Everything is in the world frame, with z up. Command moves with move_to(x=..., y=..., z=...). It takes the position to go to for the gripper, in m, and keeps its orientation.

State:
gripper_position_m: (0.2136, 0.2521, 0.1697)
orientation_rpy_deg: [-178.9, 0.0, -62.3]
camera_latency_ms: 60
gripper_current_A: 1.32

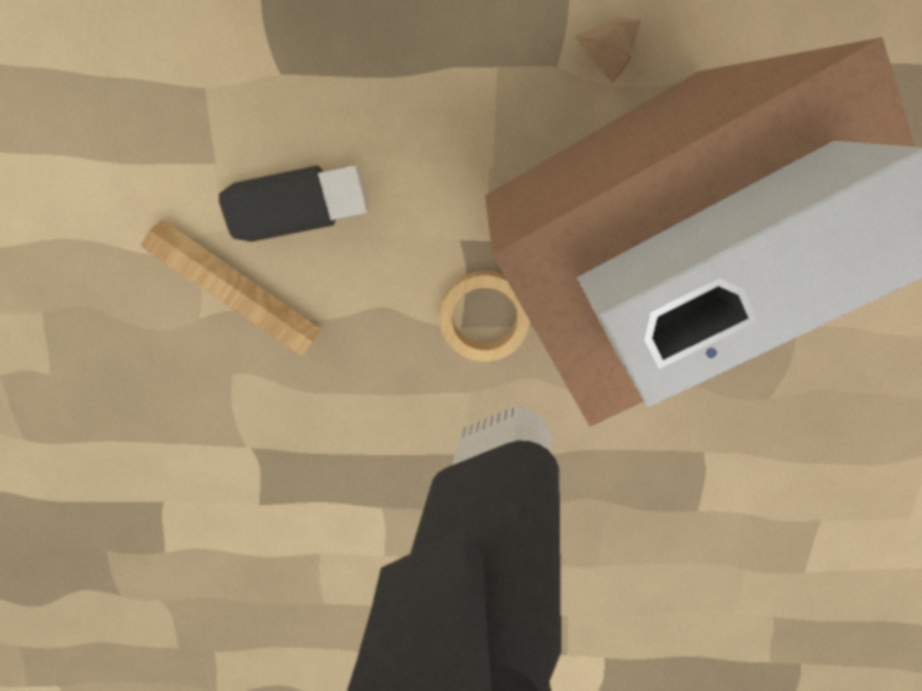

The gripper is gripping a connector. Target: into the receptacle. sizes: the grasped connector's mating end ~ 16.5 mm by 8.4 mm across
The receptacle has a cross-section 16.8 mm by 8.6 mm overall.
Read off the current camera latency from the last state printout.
60 ms
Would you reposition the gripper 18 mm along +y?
move_to(x=0.2136, y=0.2701, z=0.1697)
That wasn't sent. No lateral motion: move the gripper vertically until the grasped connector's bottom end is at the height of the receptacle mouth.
move_to(x=0.2136, y=0.2521, z=0.1633)
